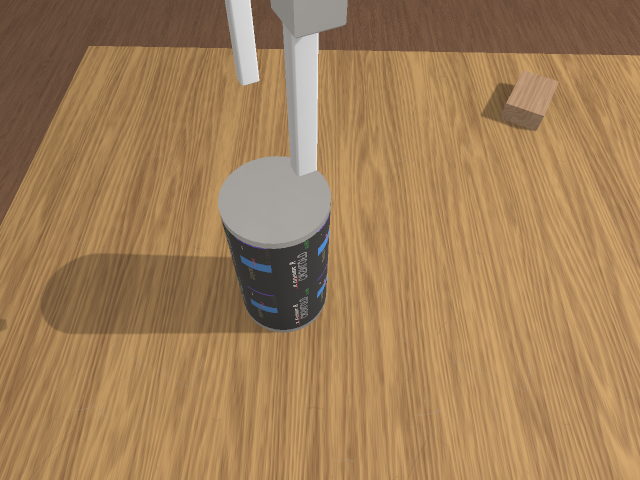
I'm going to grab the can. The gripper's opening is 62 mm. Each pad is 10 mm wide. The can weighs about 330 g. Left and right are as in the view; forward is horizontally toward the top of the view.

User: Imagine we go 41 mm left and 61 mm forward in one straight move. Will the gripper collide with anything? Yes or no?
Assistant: No
